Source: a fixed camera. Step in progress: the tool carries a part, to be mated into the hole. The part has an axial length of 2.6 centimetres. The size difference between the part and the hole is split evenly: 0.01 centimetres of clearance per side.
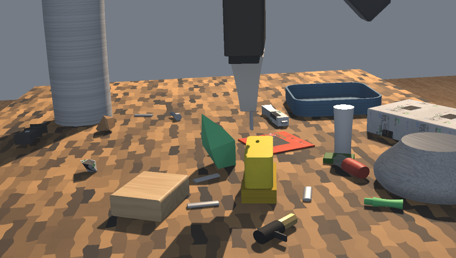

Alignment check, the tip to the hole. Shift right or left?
Right
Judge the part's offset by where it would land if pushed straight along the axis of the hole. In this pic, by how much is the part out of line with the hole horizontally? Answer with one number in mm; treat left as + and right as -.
+4.9 mm
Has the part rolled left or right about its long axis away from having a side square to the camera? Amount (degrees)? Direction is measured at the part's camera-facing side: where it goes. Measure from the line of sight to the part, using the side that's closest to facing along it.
Hard to tell from this view: probably between 2° right and 58° right. A closer look or another angle would help.
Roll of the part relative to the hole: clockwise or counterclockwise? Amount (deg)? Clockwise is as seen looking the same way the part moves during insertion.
Unclear from this view: somewhere between 21° clockwise and 35° counterclockwise. I'd look again from closer, or from another side.
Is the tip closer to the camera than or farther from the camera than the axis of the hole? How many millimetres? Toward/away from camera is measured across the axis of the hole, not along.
Hard to tell from this view: probably between 6.0 mm closer and 7.0 mm farther. A closer look or another angle would help.
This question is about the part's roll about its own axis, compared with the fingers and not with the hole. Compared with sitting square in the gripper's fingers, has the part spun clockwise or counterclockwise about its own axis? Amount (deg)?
Hard to tell from this view: somewhere between 2° clockwise and 54° counterclockwise. A closer look or another angle would help.
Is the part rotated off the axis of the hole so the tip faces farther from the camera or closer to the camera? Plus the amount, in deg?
Unclear from this view: somewhere between 13° closer and 17° farther. I'd look again from closer, or from another side.
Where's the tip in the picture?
(251, 129)
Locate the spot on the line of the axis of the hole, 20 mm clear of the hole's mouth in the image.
(256, 119)
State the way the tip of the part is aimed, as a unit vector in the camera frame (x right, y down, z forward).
[0.03, 0.98, 0.22]
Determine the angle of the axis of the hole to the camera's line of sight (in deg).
73°
